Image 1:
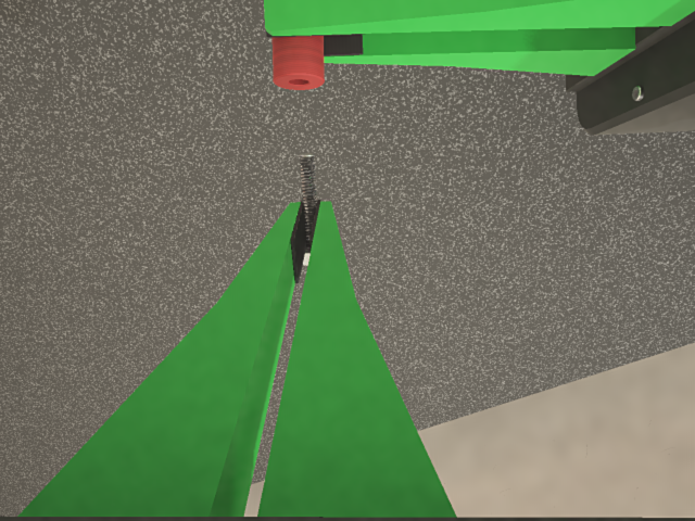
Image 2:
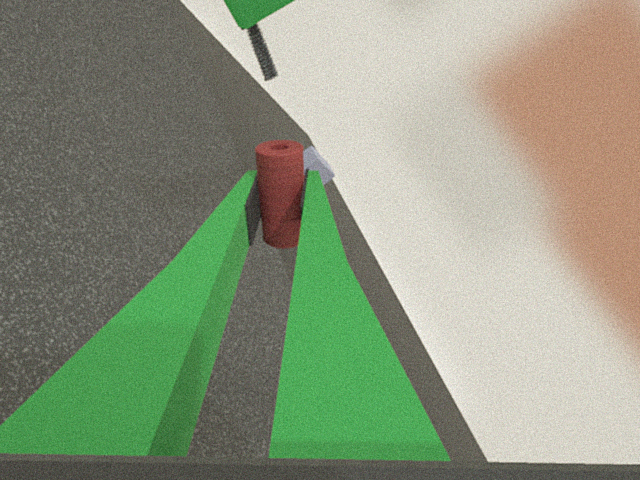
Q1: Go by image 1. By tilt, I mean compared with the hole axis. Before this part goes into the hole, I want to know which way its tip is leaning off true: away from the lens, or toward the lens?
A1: Toward the lens
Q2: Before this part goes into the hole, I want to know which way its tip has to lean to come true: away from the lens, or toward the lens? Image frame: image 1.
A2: Away from the lens
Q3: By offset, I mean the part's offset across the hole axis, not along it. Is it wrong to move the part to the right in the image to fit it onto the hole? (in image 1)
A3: Yes
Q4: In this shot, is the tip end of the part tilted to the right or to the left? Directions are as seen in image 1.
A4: It's tilted to the left.
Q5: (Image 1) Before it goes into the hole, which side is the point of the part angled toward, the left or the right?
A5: It's angled toward the left.
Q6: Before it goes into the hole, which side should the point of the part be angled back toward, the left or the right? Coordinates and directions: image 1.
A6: It should be angled back toward the right.
